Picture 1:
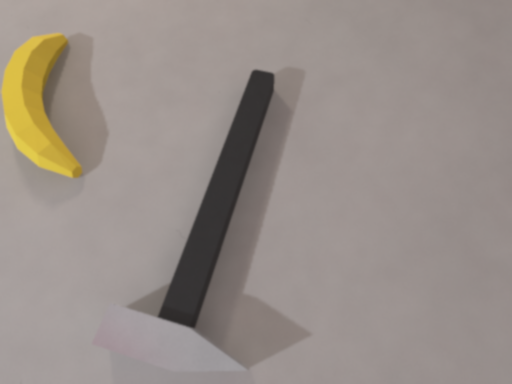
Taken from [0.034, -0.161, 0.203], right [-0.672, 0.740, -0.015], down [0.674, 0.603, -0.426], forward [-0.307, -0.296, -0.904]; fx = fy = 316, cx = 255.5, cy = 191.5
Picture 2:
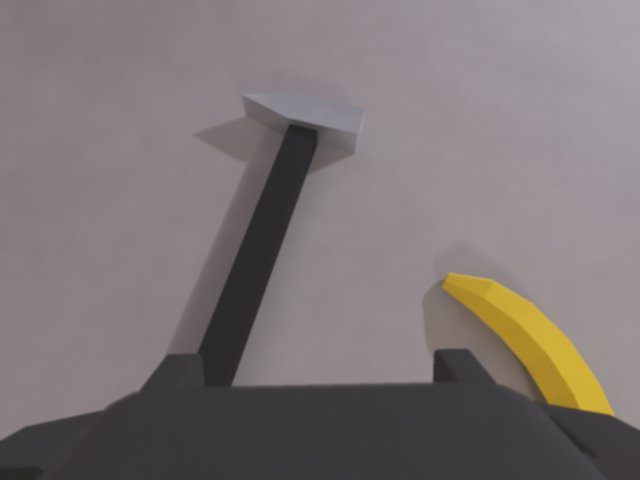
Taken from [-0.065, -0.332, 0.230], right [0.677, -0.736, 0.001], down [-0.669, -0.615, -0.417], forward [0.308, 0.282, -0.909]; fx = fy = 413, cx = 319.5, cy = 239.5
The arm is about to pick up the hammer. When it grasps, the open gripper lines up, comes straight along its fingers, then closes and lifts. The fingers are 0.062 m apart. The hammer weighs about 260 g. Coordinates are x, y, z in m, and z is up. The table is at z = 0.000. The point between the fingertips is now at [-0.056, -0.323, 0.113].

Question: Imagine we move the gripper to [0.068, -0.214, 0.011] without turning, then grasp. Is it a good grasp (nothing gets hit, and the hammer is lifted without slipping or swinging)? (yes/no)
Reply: yes

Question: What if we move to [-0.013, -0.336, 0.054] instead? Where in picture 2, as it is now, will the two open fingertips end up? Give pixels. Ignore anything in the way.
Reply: [336, 337] and [483, 334]

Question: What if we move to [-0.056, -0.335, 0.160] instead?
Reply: [179, 398] and [567, 391]

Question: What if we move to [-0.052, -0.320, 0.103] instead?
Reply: [214, 366] and [421, 362]
